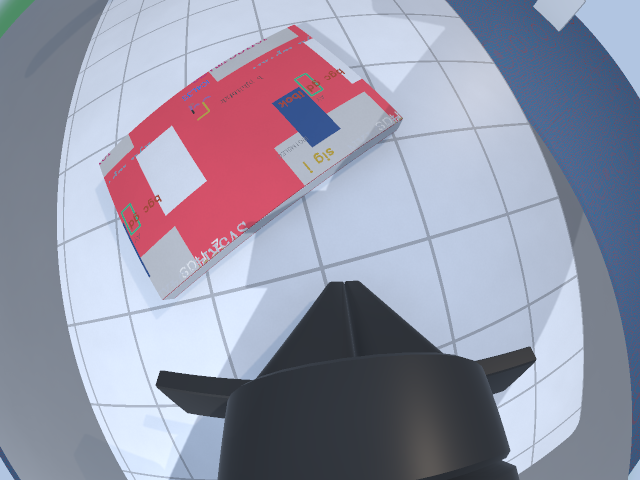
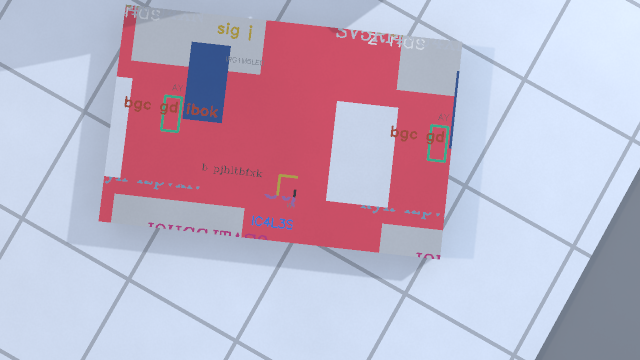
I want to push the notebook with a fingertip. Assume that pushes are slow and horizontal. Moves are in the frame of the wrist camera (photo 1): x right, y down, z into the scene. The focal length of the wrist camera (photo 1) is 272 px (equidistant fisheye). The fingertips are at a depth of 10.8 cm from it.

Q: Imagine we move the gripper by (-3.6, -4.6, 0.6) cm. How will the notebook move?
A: It slides along with almost no turn.

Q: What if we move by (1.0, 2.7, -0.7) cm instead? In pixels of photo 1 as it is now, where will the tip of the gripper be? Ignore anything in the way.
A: (370, 351)

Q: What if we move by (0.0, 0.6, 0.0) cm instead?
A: (343, 298)

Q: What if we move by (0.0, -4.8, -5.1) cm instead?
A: (361, 107)
